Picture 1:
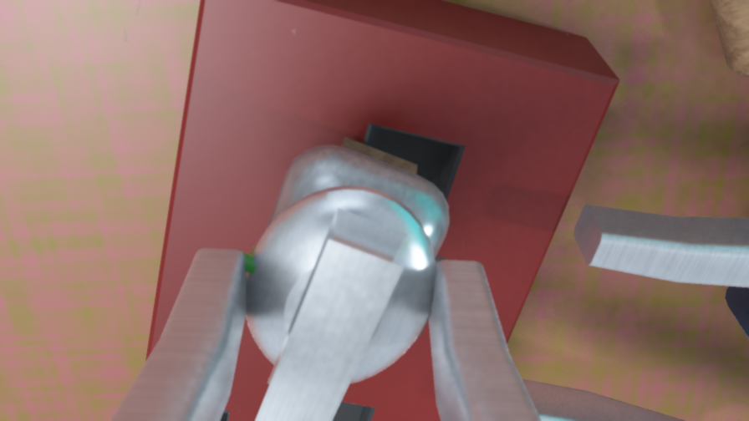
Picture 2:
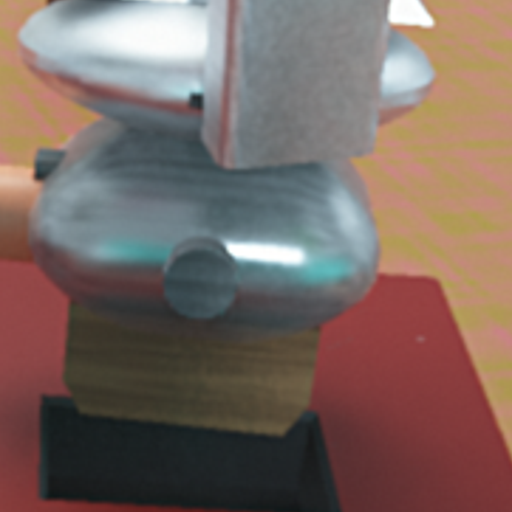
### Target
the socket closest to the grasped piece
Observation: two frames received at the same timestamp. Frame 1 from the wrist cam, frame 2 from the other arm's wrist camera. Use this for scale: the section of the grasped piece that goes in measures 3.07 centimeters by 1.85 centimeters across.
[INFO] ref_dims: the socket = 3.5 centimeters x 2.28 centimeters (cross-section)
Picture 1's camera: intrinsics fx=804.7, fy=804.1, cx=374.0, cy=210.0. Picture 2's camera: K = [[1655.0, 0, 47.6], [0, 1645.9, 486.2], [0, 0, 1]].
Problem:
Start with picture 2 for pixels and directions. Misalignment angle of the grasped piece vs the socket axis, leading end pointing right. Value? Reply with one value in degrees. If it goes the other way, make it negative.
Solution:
0.7

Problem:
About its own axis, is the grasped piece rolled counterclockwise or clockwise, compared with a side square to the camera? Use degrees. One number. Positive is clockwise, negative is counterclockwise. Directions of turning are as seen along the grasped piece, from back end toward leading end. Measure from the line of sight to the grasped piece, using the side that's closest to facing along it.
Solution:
-0.9

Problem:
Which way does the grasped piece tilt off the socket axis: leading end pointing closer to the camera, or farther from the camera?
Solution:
Closer

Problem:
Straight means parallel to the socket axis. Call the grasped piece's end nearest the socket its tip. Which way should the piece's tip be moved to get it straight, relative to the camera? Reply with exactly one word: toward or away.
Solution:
away

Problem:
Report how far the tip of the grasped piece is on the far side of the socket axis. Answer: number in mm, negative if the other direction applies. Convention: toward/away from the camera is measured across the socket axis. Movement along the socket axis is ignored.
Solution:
9

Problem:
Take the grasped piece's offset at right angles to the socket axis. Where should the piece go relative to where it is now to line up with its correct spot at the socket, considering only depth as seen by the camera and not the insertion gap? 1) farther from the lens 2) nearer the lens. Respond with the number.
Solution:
2

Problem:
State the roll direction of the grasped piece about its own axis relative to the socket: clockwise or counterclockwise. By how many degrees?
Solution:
Clockwise, 6.0 degrees

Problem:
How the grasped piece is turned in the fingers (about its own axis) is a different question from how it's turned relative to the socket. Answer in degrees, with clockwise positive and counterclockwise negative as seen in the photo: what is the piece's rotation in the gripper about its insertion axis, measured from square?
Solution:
+16.9°

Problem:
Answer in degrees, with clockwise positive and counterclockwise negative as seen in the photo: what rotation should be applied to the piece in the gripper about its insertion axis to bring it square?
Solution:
-16.9°
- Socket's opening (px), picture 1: [397, 198]
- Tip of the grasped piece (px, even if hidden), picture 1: [361, 194]
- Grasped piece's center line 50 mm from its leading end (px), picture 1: [334, 306]
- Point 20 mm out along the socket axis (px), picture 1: [400, 239]
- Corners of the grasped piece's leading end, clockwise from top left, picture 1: [350, 140], [408, 162], [372, 245], [317, 224]
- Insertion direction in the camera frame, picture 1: [-0.01, -0.49, 0.87]
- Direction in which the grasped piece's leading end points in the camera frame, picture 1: [0.09, -0.46, 0.88]
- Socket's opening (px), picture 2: [185, 453]
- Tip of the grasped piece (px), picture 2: [183, 399]
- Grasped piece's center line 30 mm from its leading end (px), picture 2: [209, 177]
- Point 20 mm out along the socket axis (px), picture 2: [204, 314]
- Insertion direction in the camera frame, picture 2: [-0.07, 0.83, 0.56]
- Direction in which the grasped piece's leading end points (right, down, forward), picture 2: [-0.07, 0.88, 0.47]
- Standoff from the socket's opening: 2 mm
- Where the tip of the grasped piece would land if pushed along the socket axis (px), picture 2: [181, 414]
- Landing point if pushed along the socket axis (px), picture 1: [361, 190]
